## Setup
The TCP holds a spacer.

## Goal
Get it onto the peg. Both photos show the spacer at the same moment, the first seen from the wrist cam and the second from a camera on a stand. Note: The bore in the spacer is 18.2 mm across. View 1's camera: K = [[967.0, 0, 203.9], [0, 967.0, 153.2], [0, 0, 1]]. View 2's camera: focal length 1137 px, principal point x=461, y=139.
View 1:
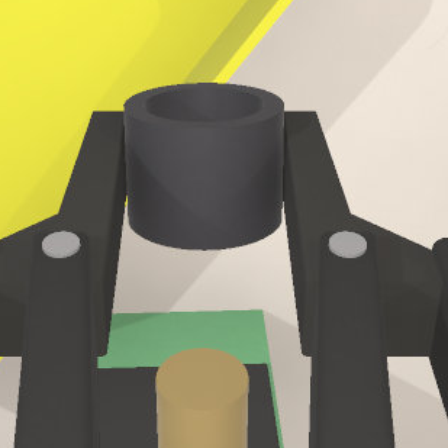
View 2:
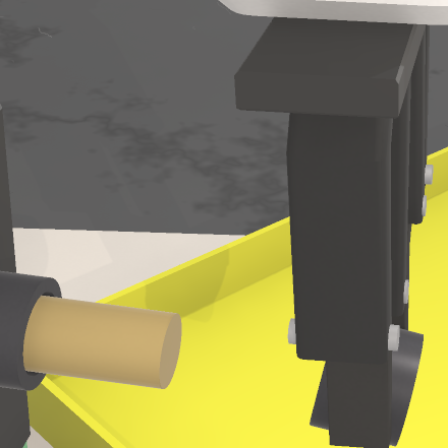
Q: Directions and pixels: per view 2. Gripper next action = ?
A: Tilt the spacer's rear end 6° toward the top of the picture and 5° to the near side, pivoting on its leading end. Shift the spacer 1 mm to the far side. Then guide it straight on.
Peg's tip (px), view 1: x=202, y=377
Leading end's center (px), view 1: x=205, y=218
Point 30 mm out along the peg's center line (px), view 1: x=201, y=232
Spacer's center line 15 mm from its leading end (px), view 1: x=204, y=127
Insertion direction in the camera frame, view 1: [0.00, 0.89, 0.46]
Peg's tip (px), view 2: x=170, y=350
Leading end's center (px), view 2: x=324, y=368
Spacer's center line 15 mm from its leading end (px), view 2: x=392, y=385
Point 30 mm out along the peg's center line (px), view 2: x=309, y=369
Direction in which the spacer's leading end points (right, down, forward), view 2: [-0.97, -0.25, -0.06]
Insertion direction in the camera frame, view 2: [-0.99, -0.13, 0.01]
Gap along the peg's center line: 33 mm
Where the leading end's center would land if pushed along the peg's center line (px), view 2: x=170, y=348
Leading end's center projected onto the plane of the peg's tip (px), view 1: x=205, y=382
